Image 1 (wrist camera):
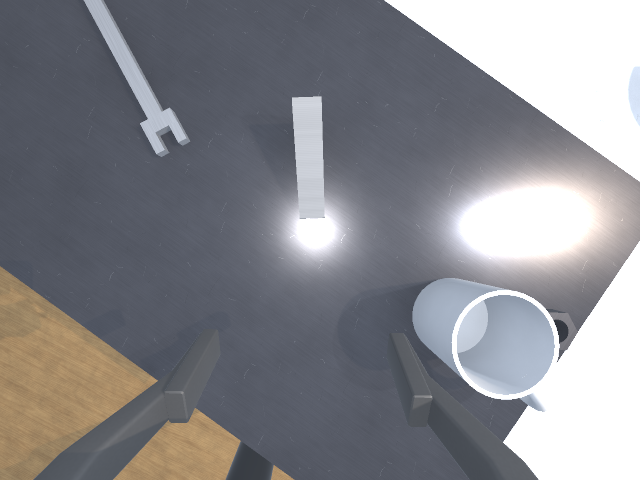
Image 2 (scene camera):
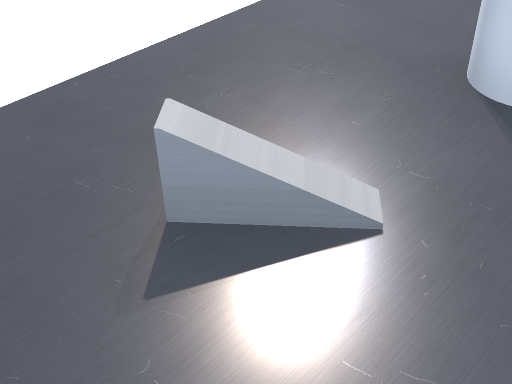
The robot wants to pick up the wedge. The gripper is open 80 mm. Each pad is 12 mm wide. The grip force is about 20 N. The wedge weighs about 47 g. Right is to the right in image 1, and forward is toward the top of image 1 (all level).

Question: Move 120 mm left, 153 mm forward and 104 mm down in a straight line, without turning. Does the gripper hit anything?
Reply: No.
